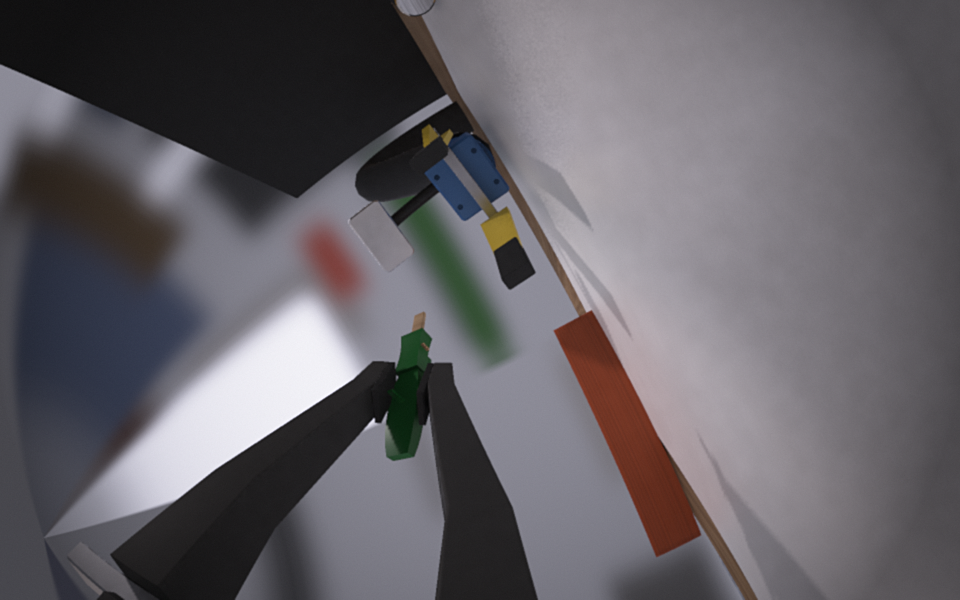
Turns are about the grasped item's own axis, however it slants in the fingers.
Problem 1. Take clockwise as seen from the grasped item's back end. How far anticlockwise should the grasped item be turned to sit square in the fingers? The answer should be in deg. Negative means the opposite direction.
-28.7

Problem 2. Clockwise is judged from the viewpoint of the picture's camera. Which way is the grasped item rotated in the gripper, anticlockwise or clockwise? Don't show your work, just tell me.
Anticlockwise
